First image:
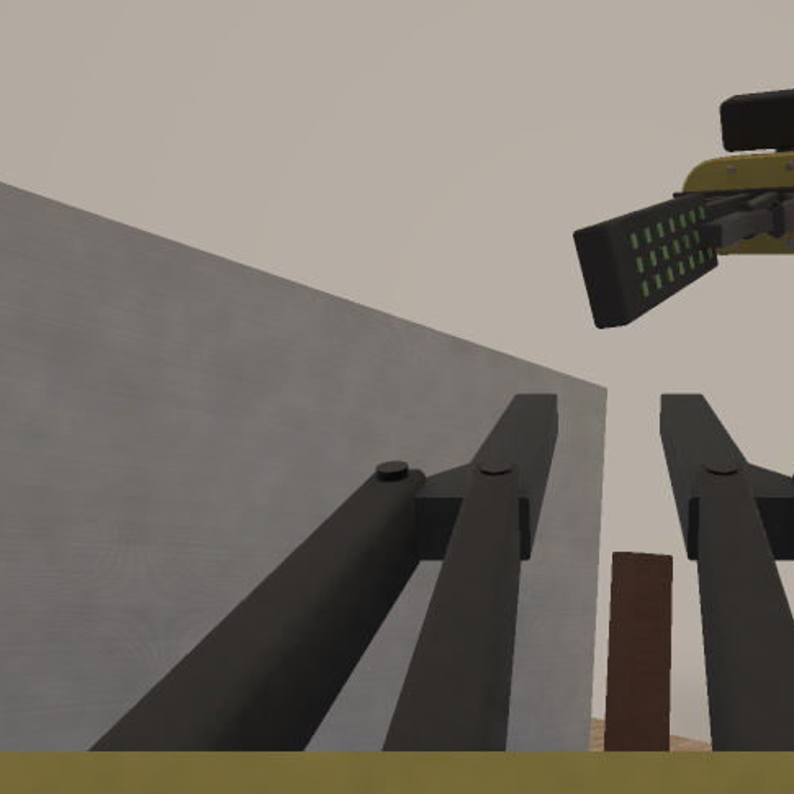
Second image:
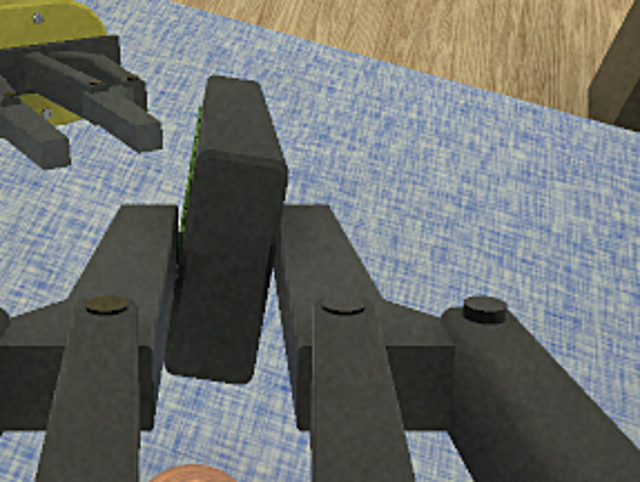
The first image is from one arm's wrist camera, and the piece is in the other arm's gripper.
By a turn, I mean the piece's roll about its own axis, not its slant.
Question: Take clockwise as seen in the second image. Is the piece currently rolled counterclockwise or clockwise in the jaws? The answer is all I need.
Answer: clockwise
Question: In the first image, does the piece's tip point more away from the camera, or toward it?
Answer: toward
